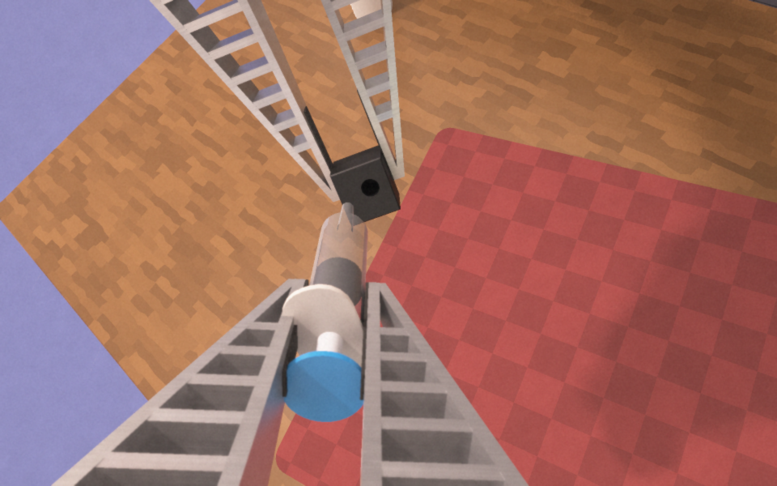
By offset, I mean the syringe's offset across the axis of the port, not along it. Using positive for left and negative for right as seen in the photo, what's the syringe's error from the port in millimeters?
+7 mm
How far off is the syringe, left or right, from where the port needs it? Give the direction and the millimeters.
7 mm left
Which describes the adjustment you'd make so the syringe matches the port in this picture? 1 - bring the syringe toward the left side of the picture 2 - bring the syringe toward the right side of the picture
2
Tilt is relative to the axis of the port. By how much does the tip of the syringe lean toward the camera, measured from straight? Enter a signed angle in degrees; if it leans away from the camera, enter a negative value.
3.8°
